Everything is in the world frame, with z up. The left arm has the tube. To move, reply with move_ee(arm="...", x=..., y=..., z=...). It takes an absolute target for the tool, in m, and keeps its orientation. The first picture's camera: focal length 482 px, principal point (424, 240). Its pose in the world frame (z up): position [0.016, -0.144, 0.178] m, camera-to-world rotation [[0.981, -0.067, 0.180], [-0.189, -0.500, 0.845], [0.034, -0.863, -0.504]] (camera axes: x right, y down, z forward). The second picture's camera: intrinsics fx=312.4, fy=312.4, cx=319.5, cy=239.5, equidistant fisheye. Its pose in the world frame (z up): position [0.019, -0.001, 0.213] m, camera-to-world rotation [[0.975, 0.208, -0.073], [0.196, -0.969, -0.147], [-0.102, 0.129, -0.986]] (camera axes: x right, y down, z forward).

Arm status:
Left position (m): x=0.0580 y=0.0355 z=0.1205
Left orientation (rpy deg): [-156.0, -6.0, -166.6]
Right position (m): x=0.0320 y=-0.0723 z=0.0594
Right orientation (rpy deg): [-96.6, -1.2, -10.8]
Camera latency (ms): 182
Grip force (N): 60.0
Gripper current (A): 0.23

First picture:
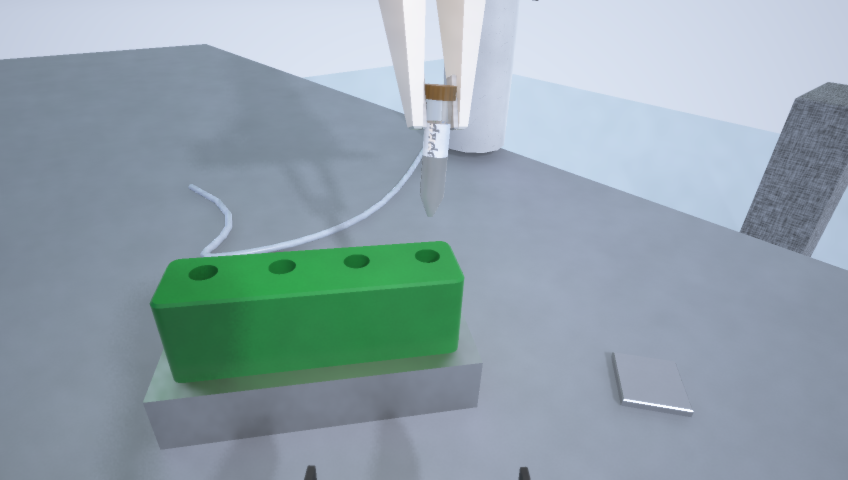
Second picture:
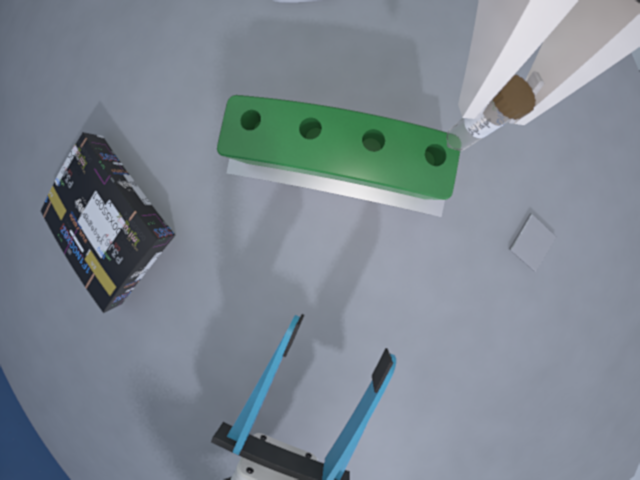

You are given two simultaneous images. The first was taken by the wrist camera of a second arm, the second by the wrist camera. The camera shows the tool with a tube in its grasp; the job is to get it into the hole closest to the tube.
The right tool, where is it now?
x=0.0320 y=-0.0723 z=0.0594
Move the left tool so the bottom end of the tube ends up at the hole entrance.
move_ee(arm="left", x=0.0571, y=0.0334, z=0.1023)
